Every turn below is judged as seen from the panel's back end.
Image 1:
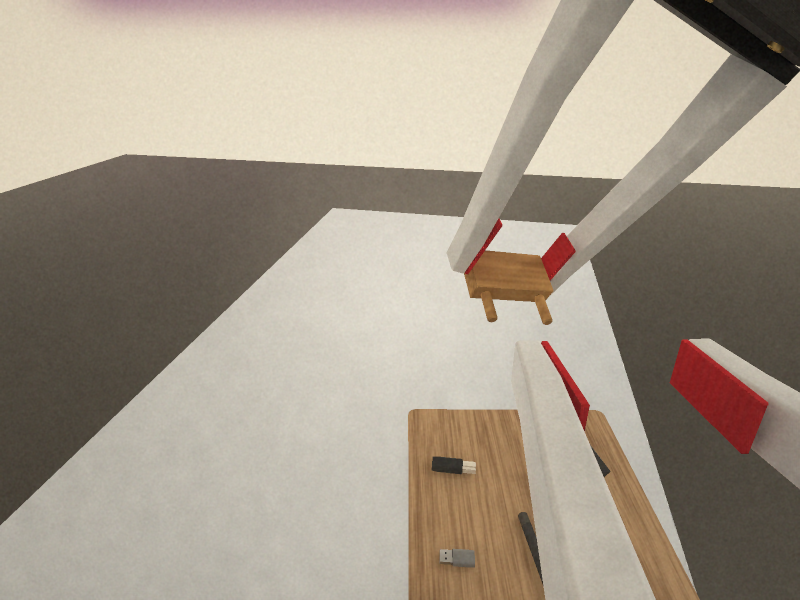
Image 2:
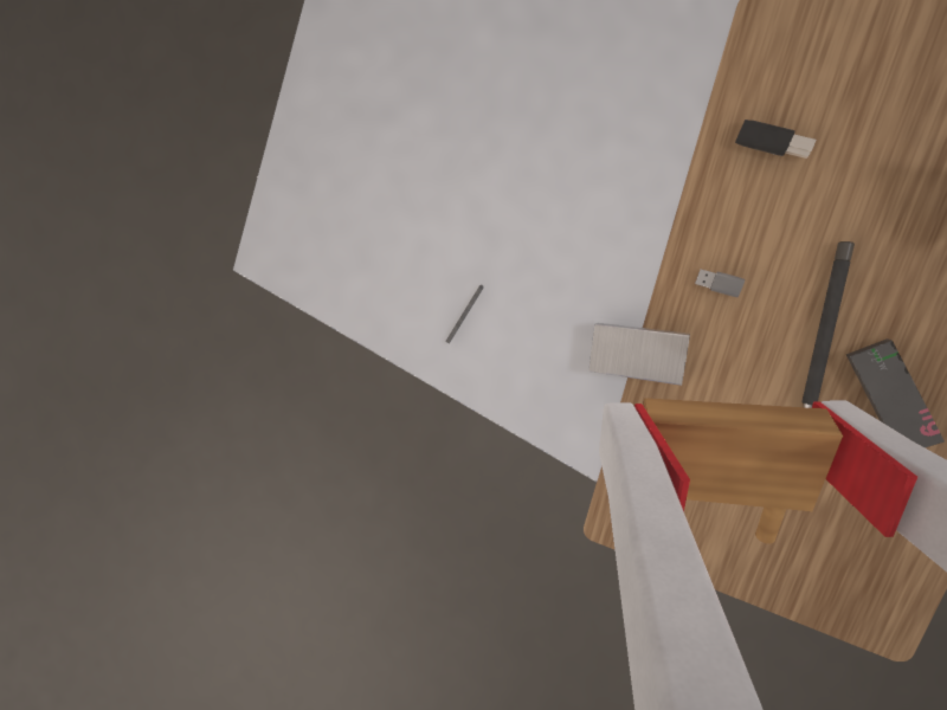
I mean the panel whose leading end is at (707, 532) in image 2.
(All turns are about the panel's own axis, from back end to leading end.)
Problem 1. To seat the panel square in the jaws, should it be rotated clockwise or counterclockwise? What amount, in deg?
12 degrees counterclockwise
